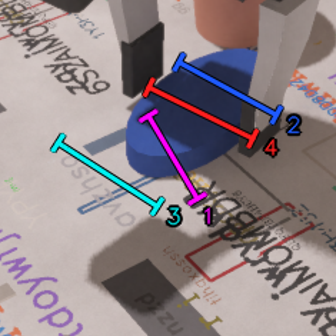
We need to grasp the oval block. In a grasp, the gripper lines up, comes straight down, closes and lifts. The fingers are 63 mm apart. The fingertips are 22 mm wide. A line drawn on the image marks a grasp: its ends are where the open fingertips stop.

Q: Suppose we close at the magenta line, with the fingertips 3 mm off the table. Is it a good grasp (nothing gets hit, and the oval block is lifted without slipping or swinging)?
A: No.
